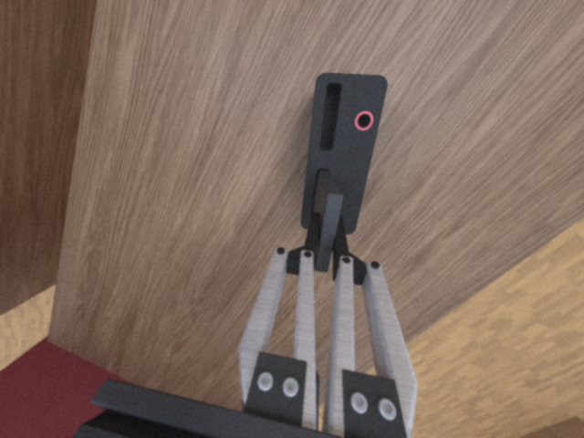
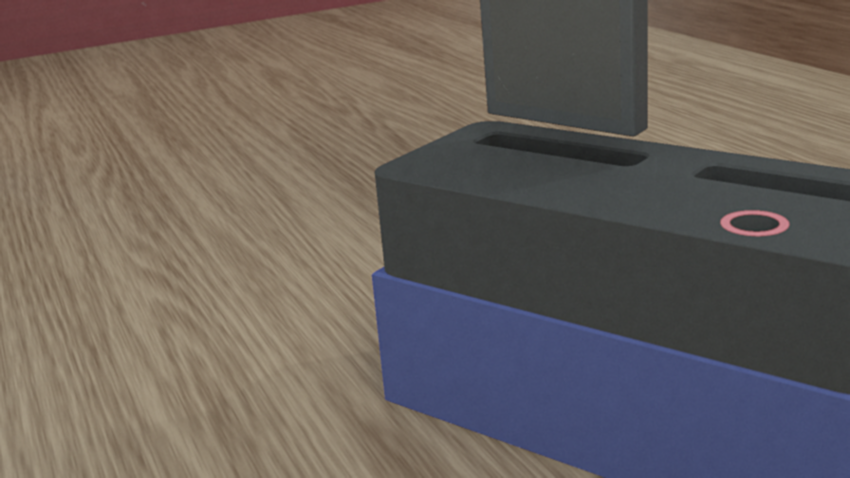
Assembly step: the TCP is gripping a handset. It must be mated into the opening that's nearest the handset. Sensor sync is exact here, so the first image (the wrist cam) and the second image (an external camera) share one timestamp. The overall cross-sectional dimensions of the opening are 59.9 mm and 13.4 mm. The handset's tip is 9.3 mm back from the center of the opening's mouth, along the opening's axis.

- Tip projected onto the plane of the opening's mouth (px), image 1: (319, 193)
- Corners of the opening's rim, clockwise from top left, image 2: (471, 142), (493, 131), (651, 153), (631, 166)
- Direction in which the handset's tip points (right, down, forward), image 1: [0.09, -0.37, 0.93]
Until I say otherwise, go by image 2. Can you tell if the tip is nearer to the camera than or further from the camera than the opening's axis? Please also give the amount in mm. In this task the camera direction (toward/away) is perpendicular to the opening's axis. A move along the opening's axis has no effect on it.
1.2 mm nearer
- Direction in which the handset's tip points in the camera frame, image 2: [0.09, 0.90, 0.42]
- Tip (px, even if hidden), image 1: (319, 196)
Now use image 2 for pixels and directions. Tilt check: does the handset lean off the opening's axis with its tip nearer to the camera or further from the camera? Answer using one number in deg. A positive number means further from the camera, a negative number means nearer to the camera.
2
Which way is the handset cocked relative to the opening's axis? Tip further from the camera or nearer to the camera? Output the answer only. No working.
Further
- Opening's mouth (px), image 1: (319, 196)
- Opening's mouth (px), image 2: (557, 147)
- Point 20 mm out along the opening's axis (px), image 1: (319, 201)
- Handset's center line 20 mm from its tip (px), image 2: (562, 60)
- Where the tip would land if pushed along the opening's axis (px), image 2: (565, 148)
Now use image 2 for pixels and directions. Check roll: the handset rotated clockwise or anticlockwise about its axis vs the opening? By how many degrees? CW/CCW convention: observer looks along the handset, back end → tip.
1° clockwise
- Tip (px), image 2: (564, 120)
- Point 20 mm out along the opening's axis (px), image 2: (555, 87)
